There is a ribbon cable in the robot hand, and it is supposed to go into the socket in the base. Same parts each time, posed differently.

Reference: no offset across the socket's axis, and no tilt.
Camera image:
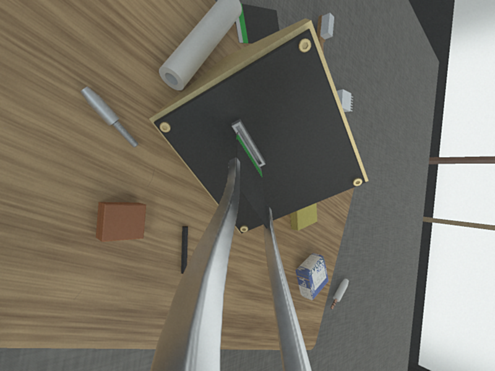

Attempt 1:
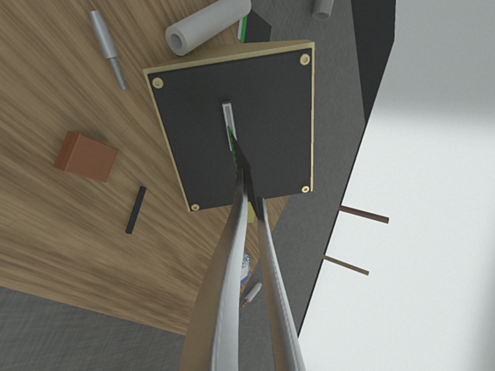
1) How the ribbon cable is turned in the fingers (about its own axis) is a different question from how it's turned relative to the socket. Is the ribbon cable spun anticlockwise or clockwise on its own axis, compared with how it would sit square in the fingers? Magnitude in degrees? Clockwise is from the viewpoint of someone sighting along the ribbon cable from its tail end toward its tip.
20 degrees clockwise
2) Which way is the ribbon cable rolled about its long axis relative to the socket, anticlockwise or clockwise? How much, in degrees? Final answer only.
1 degree anticlockwise

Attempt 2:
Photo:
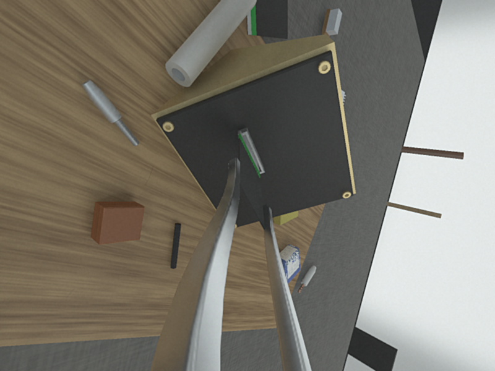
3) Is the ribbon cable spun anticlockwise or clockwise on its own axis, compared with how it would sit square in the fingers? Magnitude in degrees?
5 degrees clockwise
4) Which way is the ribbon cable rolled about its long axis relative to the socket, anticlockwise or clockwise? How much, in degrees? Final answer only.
3 degrees anticlockwise

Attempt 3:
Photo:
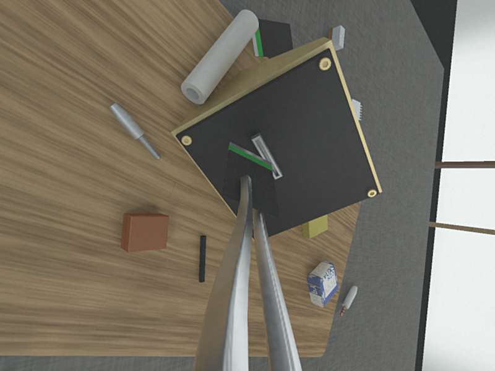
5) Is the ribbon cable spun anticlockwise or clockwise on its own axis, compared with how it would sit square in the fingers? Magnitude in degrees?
32 degrees anticlockwise
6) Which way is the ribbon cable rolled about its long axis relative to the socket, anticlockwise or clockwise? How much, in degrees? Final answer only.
32 degrees anticlockwise

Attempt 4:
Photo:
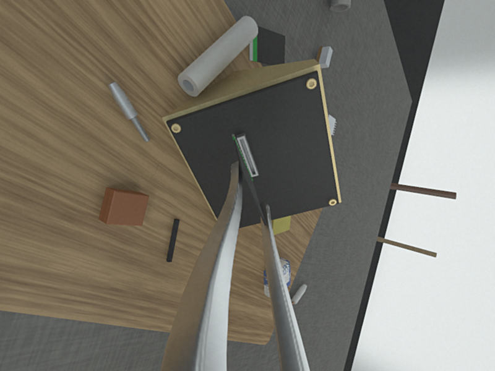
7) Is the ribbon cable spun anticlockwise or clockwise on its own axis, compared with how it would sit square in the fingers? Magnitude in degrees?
9 degrees clockwise
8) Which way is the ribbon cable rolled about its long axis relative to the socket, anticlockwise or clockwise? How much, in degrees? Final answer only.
3 degrees anticlockwise

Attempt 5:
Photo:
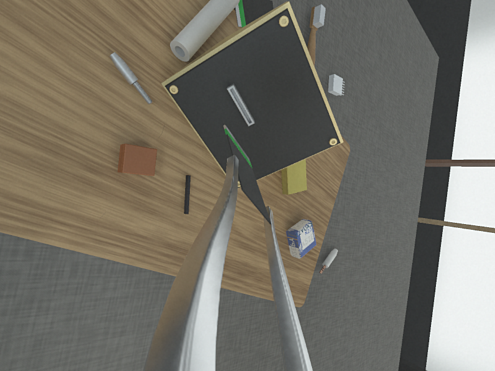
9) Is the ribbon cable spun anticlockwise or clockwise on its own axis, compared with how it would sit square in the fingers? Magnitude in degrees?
1 degree anticlockwise
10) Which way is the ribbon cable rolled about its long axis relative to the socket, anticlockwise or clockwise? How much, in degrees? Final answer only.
0 degrees

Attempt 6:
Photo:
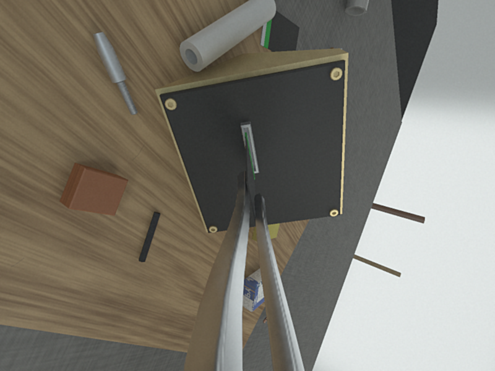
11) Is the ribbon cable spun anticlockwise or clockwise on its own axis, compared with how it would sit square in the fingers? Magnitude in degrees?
19 degrees clockwise
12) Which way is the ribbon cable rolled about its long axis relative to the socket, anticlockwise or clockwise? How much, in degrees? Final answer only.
0 degrees

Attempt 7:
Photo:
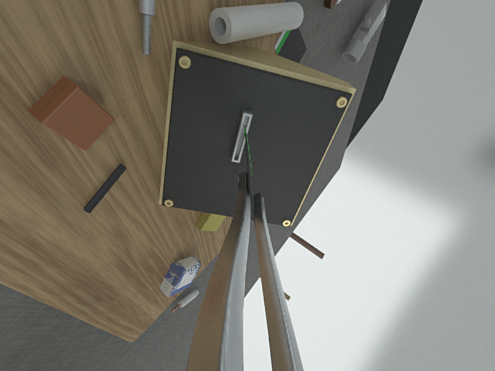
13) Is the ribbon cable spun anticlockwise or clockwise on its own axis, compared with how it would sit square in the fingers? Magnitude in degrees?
22 degrees clockwise
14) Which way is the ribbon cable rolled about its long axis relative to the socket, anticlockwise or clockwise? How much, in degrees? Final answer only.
22 degrees anticlockwise
